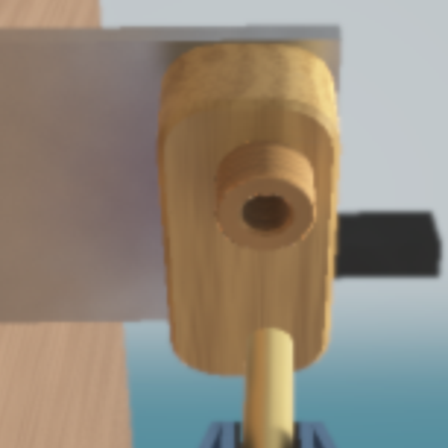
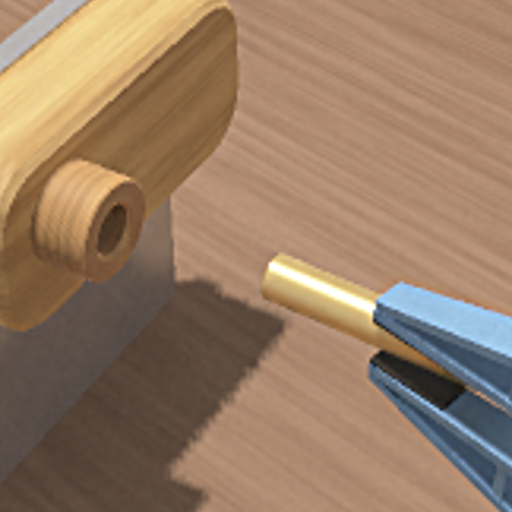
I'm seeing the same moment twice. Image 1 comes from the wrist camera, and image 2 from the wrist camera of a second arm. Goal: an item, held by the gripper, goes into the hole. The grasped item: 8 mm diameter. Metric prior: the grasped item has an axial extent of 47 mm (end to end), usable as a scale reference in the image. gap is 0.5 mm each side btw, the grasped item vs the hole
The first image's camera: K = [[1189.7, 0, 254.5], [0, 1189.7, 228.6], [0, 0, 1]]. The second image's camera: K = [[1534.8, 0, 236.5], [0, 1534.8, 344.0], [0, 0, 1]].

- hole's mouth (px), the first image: (265, 215)
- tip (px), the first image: (269, 341)
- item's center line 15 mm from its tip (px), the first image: (268, 410)
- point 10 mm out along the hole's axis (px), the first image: (267, 252)
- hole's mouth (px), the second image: (115, 231)
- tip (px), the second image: (271, 275)
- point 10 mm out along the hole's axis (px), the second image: (164, 251)
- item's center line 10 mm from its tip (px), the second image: (324, 298)
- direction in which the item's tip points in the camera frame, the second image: [-0.86, -0.38, 0.35]
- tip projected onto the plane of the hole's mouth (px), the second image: (128, 218)
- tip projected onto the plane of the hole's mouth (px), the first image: (265, 231)

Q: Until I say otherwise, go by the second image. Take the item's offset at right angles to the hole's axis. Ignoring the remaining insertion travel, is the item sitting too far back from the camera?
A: Yes.

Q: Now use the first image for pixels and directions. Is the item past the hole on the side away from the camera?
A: Yes

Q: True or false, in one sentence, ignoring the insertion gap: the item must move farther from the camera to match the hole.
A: False, it must not move farther from the camera.
